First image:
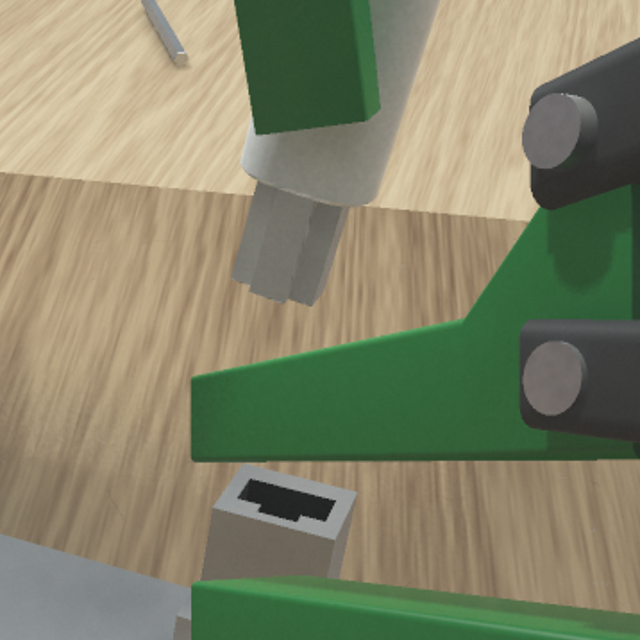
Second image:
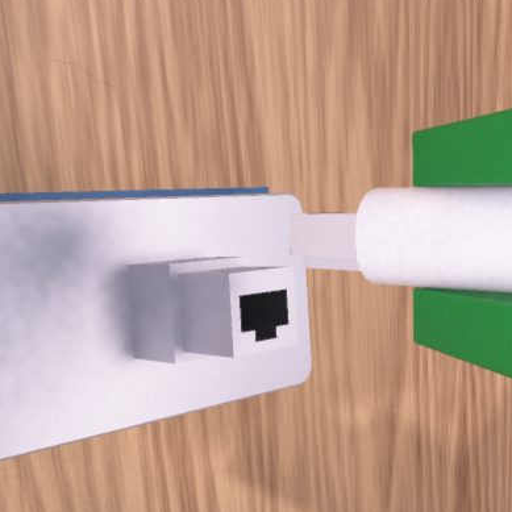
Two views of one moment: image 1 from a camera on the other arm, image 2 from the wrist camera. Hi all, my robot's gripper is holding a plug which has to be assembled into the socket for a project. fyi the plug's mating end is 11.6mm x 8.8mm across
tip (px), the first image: (277, 286)
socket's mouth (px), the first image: (286, 499)
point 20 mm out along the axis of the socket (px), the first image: (313, 358)
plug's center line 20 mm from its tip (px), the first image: (318, 144)
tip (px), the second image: (311, 233)
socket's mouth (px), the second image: (264, 310)
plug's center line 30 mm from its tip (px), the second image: (474, 237)
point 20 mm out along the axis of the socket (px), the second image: (339, 314)
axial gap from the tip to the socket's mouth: 24 mm
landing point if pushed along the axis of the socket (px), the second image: (222, 237)
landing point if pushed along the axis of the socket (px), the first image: (249, 444)
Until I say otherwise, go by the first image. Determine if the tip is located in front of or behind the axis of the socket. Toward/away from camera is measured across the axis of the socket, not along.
behind
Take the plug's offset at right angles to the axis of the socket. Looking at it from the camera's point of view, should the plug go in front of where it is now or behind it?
front
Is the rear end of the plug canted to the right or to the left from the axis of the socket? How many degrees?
right, 6°
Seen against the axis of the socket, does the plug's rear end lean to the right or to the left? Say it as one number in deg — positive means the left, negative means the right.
-6
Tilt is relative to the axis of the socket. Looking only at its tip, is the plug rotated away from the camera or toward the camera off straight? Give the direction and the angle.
Away from the camera, 4°
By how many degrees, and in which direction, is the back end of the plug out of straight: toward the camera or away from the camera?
4°, toward the camera
